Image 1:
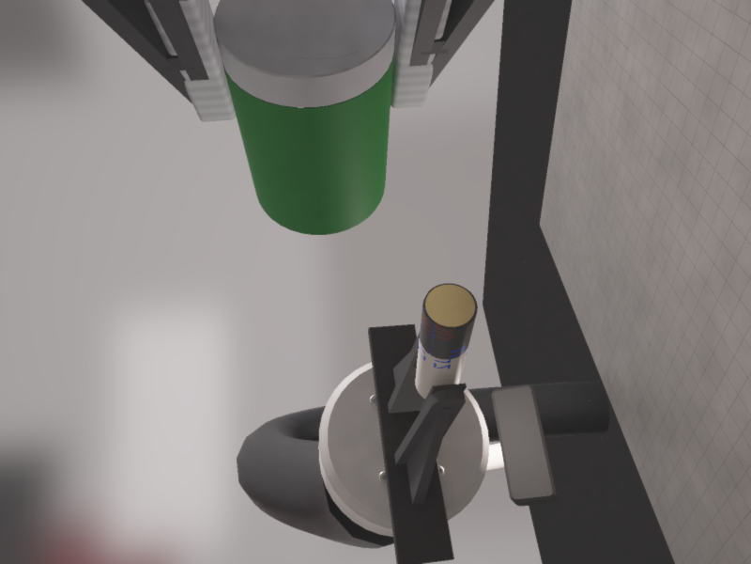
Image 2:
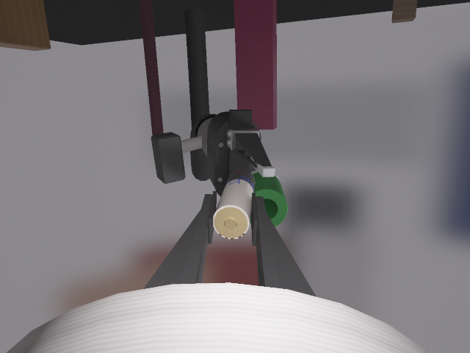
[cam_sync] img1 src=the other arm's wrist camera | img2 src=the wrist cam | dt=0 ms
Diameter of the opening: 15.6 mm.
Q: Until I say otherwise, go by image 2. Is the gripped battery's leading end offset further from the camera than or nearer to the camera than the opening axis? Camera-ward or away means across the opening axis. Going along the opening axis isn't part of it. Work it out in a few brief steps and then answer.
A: Image 2: leading end at (241, 181), opening at (265, 209)
Image 1: leading end at (450, 305), opening at (320, 182)
Let g be the gap along the axis, d the offset away from image 2's camera, and s the offset to the right in image 2
s ≈ -12.4 mm
In image 2 it looks -16.4 mm out along the axis: 0.43 g + 0.9 d + 0.06 s = -16.4
In image 1 it looks 34.0 mm out along the axis: 0.63 g - 0.13 d - 0.77 s = 34.0
Solving: g = 32.1 mm, d = -32.7 mm
Answer: Nearer

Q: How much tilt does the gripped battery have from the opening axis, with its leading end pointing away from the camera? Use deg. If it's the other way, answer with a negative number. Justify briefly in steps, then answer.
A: Leading end at (241, 181)
50 mm back along its center line: (230, 222)
If it were straight, that would be at (242, 227)
The difference has a component of 5.9 px nearer to the camera
At about 2.35 px/mm, that's 5.9 / 2.35 = 2.5 mm
Its back end leans asin(2.5 / 50) = 3° that way, so its leading end points further from the camera
Answer: +3

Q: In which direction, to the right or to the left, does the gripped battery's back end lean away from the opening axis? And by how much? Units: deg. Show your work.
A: Leading end at (241, 181)
50 mm back along its center line: (230, 222)
If it were straight, that would be at (242, 227)
The difference has a component of 10.6 px to the left
At about 2.63 px/mm, that's 10.6 / 2.63 = 4.0 mm
Its back end leans asin(4.0 / 50) = 5° that way, so its leading end points to the right
Answer: 5° left

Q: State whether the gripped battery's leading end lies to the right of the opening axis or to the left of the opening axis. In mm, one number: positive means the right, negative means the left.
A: -12.4
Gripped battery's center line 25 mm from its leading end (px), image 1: (442, 348)
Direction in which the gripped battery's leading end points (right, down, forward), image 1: [-0.03, -0.56, -0.83]
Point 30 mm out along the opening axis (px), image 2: (269, 232)
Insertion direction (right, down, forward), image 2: [0.02, -0.33, 0.94]
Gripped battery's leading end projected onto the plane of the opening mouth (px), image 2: (241, 163)
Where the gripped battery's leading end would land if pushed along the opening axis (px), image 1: (471, 236)

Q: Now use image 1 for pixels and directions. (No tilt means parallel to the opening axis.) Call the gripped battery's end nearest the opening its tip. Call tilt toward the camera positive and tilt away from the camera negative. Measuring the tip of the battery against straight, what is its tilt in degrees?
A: -4°

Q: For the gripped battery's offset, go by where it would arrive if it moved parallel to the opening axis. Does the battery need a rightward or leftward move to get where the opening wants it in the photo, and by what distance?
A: Leftward, 33.6 mm
